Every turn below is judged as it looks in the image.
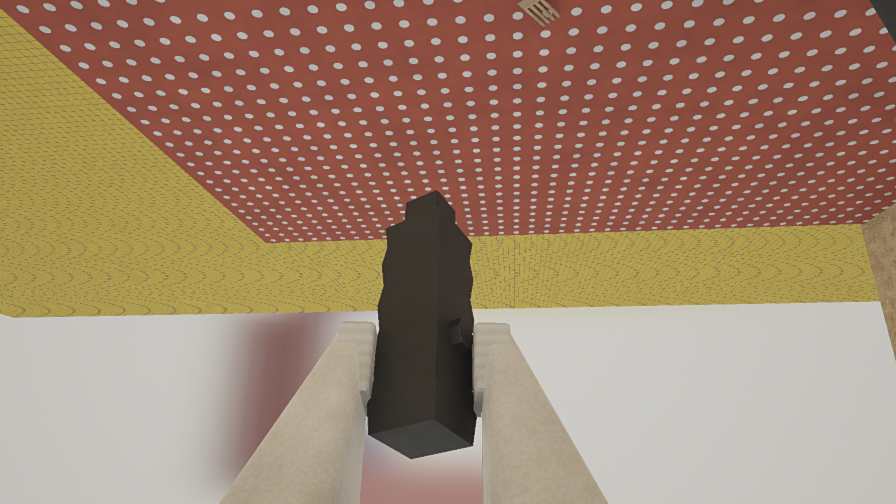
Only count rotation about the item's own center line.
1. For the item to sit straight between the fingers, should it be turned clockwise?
yes
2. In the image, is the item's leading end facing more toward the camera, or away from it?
away
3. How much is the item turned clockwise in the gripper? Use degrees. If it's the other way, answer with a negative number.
-31
